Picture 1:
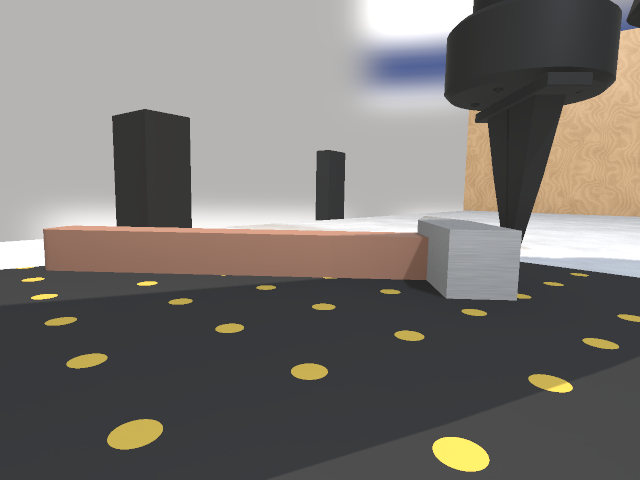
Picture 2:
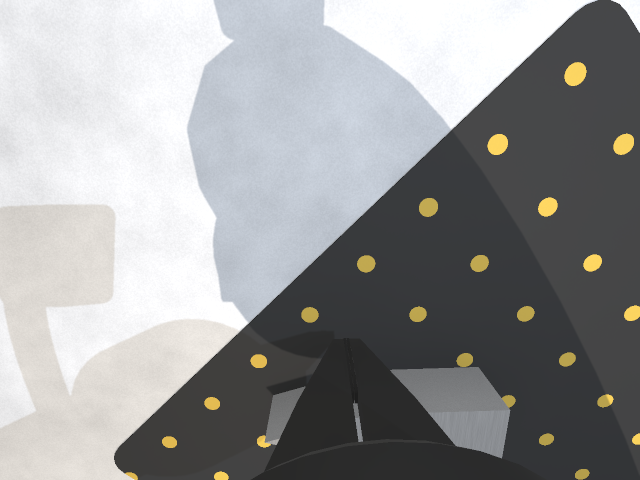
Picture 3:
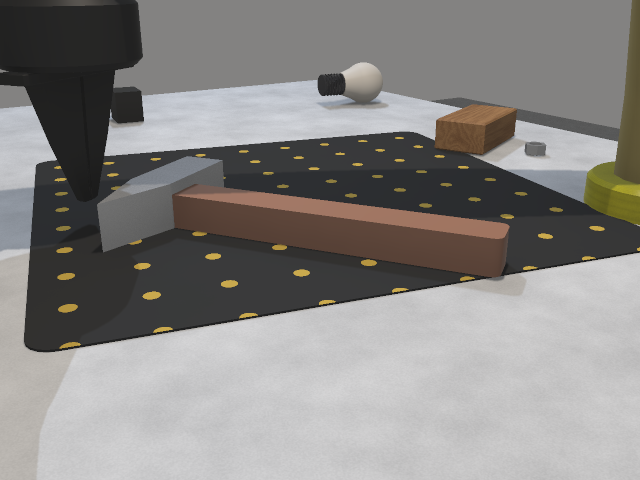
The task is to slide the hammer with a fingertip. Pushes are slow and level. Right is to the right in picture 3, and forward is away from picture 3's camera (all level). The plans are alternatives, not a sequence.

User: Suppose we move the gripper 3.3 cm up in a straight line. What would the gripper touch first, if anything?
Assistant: Nothing

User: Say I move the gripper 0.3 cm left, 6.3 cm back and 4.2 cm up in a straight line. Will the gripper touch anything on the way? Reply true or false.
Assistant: false

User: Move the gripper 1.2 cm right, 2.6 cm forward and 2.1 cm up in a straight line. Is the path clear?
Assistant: Yes.

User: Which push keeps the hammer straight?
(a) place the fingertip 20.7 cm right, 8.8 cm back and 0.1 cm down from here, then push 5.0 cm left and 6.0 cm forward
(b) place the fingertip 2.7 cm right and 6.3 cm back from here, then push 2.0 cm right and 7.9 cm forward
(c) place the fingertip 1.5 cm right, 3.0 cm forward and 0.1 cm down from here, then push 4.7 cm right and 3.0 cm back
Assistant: (c)
